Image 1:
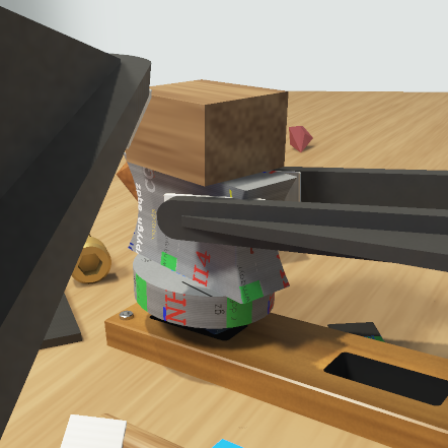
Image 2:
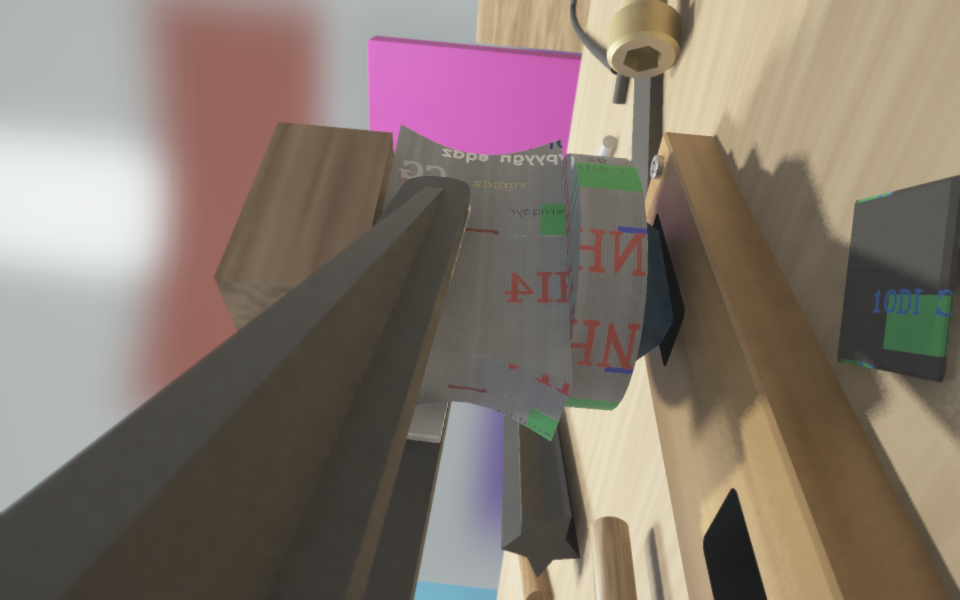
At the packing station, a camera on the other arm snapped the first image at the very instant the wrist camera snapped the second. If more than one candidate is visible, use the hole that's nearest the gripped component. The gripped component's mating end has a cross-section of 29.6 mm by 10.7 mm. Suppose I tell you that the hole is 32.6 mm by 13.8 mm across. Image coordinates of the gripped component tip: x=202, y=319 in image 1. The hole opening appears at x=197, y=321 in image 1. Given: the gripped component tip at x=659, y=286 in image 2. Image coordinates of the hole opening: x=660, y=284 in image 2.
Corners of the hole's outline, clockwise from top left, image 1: x=147, y=317, x=172, y=302, x=250, y=324, x=226, y=341
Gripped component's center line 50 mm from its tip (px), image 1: x=203, y=171
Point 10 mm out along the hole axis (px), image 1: x=196, y=293
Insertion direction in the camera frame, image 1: [0.07, 0.91, 0.42]
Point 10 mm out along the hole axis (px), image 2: x=608, y=279
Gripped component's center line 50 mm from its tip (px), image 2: x=395, y=262
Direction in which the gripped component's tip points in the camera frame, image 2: [1.00, 0.09, 0.02]
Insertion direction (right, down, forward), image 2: [0.99, 0.10, -0.02]
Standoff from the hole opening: 0.7 mm
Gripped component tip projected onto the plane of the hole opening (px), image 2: x=662, y=286
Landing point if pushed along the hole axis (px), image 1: x=202, y=321
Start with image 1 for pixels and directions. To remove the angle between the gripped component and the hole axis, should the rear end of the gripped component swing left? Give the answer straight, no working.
Yes
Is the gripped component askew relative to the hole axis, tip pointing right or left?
Left
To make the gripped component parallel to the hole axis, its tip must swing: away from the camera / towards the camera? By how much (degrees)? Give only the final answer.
Towards, 1°
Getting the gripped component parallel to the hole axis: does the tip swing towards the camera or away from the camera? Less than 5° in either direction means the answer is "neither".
neither
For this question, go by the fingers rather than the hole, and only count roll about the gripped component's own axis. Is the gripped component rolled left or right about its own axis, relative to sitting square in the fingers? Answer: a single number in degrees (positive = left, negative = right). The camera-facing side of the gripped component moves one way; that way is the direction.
25
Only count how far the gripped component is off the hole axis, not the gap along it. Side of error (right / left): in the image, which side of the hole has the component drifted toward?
Right
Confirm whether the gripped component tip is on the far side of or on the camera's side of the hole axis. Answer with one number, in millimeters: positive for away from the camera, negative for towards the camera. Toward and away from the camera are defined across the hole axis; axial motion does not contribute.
-0.4
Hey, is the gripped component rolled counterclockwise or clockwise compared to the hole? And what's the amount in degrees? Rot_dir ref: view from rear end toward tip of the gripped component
Clockwise, 14°
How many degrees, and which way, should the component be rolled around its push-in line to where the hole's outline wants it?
14° counterclockwise.
